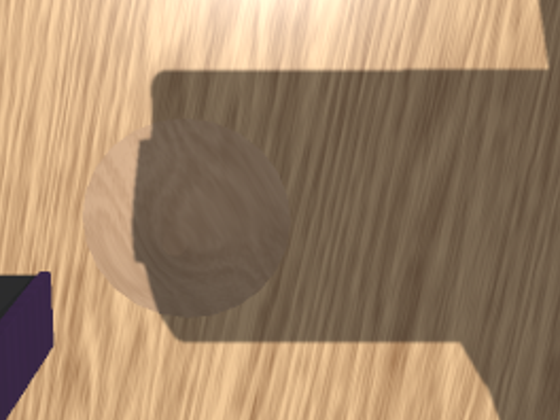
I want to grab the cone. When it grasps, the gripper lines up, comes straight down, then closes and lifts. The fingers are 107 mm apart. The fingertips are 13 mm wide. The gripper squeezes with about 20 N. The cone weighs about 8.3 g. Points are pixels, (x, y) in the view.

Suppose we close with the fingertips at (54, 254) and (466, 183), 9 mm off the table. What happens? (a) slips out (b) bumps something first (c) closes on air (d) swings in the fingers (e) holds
a
